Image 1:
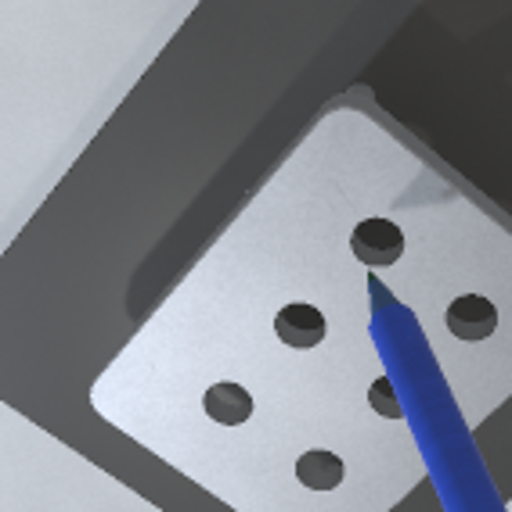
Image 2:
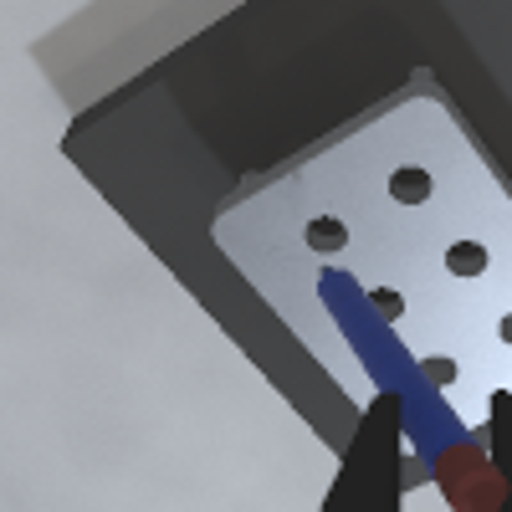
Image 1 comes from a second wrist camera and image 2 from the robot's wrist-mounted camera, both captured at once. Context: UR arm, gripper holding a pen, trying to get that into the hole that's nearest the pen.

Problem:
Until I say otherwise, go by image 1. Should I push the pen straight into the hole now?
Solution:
Not yet. Tilt the pen's tail end 20.5° left and 7.0° toward the camera, pivoting on its leading end. Then slide it straight in.
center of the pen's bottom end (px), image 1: [369, 271]
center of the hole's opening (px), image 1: [377, 242]
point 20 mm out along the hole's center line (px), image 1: [366, 299]
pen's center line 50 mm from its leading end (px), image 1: [470, 497]
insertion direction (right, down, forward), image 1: [0.03, -0.53, 0.85]
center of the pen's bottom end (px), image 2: [322, 266]
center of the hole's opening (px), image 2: [326, 235]
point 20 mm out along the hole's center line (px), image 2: [318, 293]
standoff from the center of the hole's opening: 10.2 mm
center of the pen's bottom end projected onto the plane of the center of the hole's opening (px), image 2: [326, 237]
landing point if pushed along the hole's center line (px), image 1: [374, 243]
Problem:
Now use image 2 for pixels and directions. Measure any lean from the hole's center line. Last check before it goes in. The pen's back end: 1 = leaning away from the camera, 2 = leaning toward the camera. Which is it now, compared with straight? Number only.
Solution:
2
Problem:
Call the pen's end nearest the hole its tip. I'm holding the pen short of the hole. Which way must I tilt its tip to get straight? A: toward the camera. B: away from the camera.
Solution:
A
